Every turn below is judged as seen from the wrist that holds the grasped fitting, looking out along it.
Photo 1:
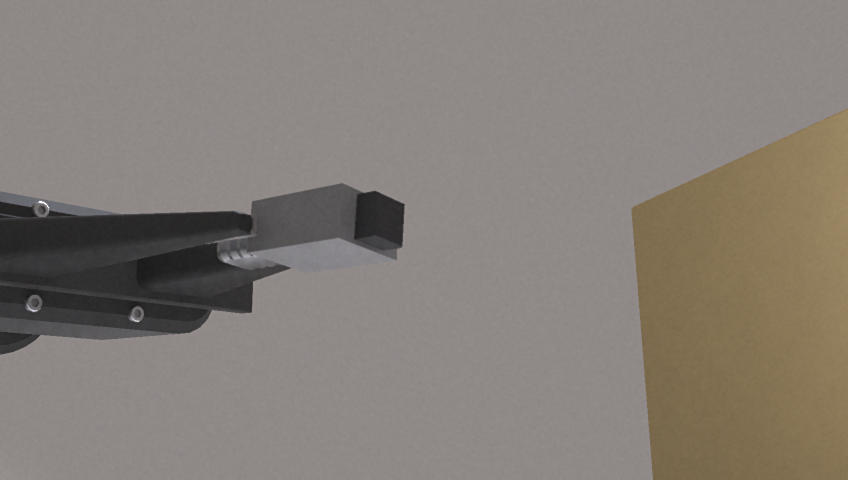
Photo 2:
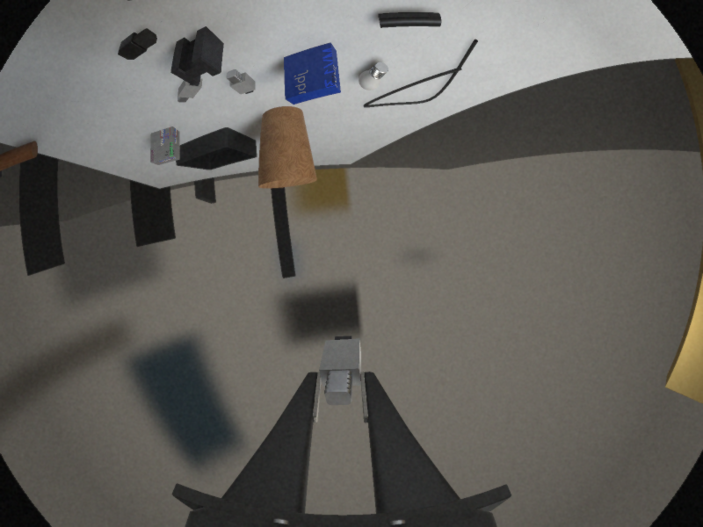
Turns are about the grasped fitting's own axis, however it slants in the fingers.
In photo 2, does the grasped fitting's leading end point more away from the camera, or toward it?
Away
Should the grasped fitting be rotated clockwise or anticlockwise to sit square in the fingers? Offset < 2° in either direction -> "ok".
Clockwise
